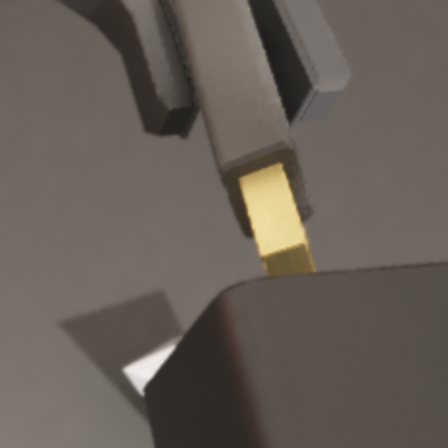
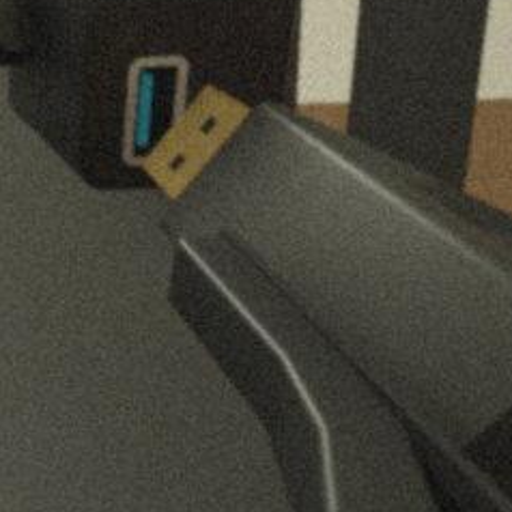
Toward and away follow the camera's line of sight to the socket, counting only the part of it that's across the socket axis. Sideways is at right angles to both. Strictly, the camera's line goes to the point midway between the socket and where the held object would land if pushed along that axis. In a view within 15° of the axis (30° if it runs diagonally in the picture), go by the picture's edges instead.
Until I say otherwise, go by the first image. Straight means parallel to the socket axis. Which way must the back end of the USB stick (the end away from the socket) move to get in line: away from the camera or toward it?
Toward it
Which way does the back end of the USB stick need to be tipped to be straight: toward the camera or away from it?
The back end needs to be tipped toward the camera.
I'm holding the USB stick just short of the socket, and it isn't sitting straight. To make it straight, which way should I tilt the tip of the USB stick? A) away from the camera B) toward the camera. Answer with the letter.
A
